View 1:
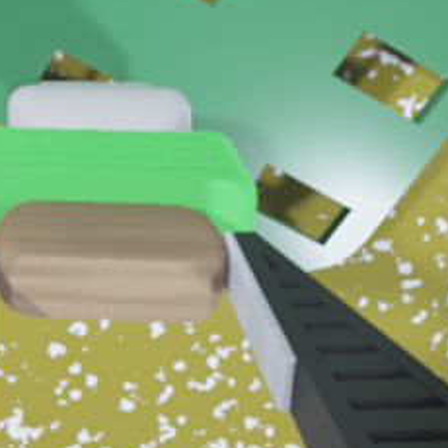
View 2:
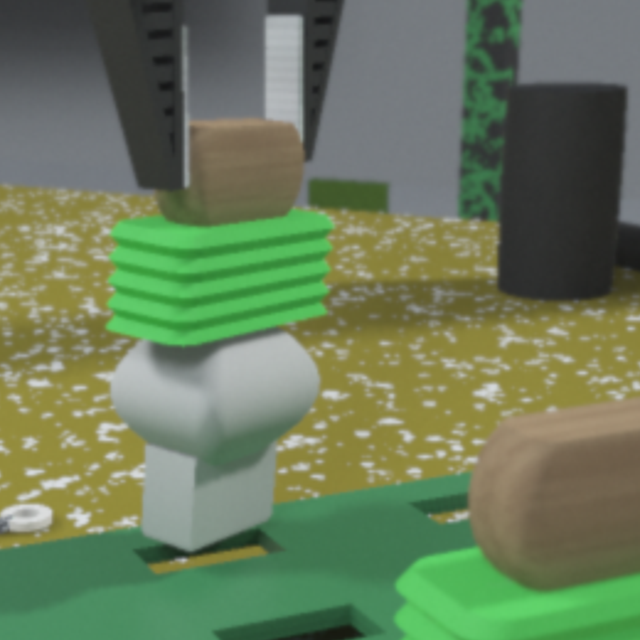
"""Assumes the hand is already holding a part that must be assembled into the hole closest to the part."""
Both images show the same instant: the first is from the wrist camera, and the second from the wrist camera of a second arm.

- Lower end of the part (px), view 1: (93, 104)
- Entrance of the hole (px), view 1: (92, 96)
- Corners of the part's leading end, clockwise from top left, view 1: (42, 81), (146, 83), (144, 127), (42, 125)
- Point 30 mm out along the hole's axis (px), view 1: (104, 146)
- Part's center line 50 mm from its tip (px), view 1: (101, 194)
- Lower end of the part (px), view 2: (207, 527)
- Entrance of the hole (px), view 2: (209, 550)
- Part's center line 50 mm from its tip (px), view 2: (223, 283)
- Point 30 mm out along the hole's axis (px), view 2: (206, 409)
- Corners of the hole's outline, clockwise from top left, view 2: (132, 549), (258, 528), (286, 550), (155, 573)
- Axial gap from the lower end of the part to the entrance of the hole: 4.8 mm
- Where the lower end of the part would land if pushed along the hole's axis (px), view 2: (208, 549)
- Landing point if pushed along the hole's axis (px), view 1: (91, 97)

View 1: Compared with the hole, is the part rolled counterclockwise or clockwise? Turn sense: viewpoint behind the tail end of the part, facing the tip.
Counterclockwise

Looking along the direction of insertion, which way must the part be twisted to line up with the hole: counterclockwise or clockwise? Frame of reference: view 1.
clockwise

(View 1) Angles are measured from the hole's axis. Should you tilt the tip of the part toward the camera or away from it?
toward

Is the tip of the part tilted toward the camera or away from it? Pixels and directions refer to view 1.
away

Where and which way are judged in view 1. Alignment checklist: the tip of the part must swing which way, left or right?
left

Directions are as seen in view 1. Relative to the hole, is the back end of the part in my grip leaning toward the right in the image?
No

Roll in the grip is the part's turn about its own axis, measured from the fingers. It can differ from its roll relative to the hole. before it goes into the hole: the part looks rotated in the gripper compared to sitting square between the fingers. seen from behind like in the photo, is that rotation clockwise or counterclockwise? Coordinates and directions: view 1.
clockwise

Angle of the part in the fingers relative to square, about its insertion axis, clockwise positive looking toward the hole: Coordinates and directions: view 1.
+2°

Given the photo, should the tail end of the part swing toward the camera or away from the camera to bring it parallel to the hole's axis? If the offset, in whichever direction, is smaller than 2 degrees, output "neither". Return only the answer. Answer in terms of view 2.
neither

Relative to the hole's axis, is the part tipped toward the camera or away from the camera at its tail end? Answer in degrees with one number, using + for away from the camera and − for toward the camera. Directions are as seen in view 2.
1
